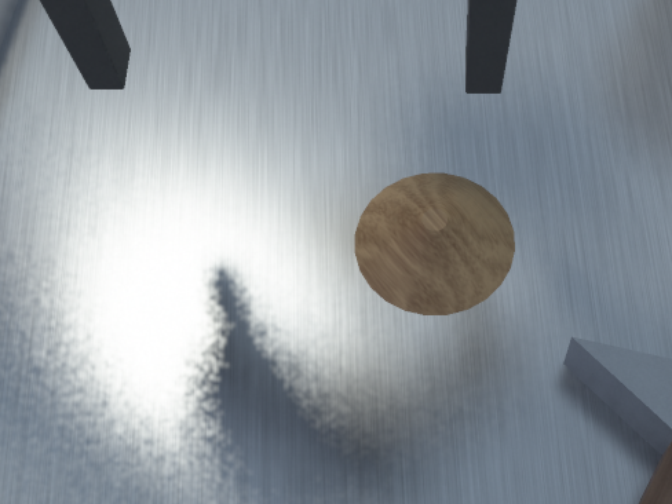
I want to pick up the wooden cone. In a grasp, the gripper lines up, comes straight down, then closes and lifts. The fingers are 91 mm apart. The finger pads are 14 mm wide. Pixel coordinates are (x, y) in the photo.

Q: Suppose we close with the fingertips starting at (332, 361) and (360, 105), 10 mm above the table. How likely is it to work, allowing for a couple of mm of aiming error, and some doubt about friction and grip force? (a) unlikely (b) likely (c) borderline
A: a
